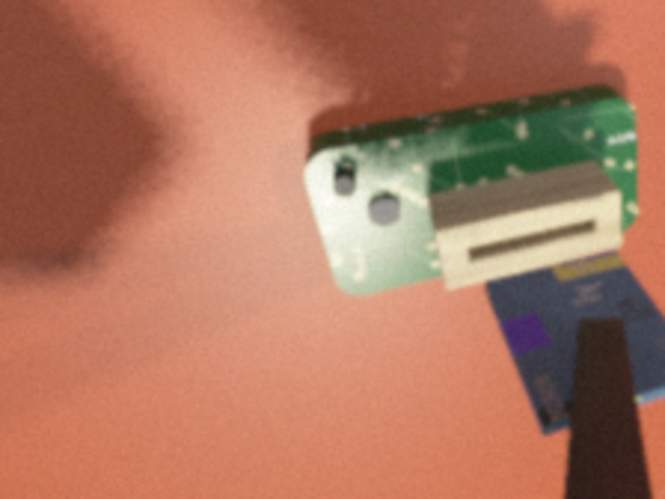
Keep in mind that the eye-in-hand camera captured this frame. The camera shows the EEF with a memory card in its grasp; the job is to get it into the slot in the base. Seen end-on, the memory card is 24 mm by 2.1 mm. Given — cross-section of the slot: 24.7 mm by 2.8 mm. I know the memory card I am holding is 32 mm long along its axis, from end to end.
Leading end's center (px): (551, 268)
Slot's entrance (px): (534, 239)
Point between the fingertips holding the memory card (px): (600, 351)
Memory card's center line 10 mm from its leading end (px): (571, 304)
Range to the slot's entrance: 12.7 cm
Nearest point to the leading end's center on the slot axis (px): (551, 275)
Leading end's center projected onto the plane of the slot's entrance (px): (534, 233)
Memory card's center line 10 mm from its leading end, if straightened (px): (569, 303)
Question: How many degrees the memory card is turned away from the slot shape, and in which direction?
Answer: 3° clockwise
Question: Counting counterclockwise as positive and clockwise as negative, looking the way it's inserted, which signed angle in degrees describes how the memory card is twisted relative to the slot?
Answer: -3°
